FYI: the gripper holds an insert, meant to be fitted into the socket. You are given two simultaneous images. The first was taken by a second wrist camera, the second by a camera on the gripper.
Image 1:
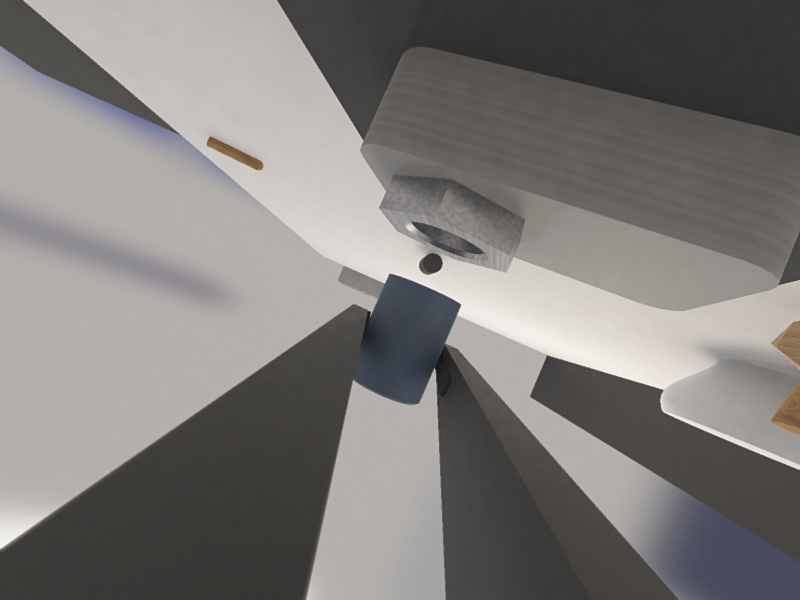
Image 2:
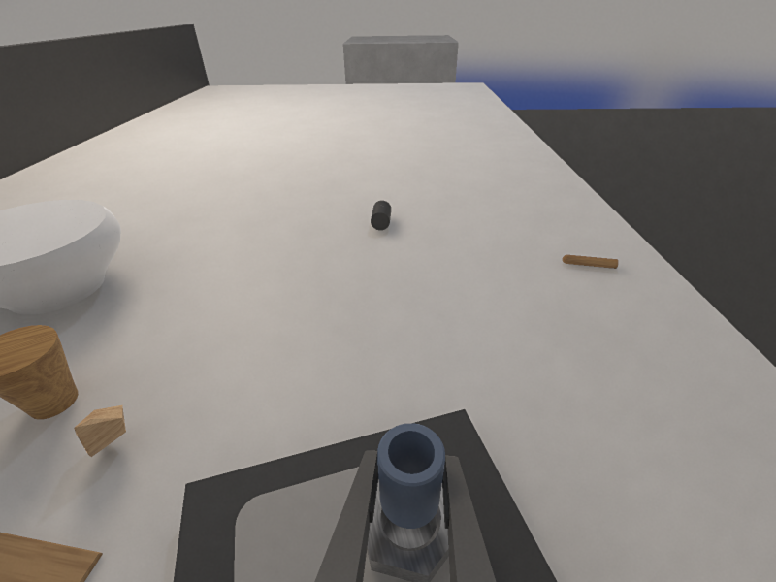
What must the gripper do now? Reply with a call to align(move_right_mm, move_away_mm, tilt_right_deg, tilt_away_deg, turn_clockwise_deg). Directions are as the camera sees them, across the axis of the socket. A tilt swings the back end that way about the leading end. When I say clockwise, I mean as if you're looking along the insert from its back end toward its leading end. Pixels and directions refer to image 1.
align(0.0, 0.0, 0, 0, 0)
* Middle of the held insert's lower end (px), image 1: x=425, y=289
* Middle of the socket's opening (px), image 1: x=445, y=242
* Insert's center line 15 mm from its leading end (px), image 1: x=400, y=345
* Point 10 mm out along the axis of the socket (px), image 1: x=430, y=278
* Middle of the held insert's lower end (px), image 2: x=409, y=496
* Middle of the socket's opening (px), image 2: x=408, y=514
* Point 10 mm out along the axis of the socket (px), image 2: x=409, y=500
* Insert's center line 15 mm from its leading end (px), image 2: x=410, y=472
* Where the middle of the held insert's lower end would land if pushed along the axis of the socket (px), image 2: x=409, y=514
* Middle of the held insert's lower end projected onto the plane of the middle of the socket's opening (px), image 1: x=445, y=241
